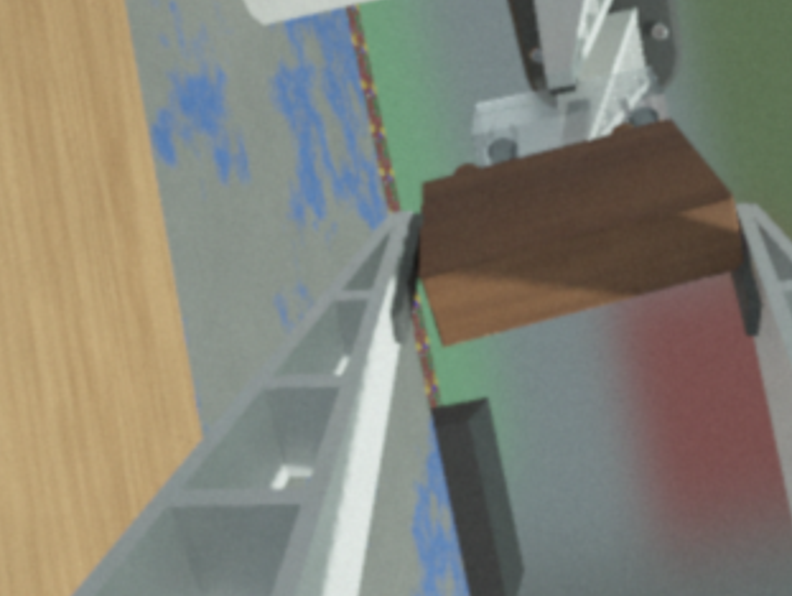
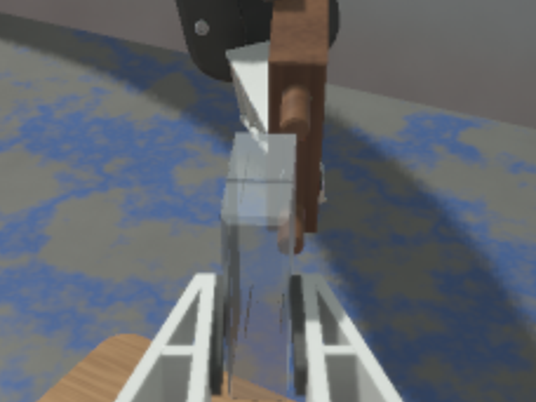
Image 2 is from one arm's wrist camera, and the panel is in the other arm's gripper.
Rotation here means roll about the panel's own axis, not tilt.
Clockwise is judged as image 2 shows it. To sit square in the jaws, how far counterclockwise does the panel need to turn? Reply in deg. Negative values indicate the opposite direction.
11
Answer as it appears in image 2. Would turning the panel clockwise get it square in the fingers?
no
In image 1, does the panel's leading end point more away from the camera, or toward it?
away
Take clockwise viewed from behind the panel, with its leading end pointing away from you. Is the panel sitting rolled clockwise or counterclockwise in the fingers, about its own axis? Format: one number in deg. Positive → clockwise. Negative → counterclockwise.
-11
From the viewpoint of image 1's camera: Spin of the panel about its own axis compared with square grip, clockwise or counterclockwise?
counterclockwise
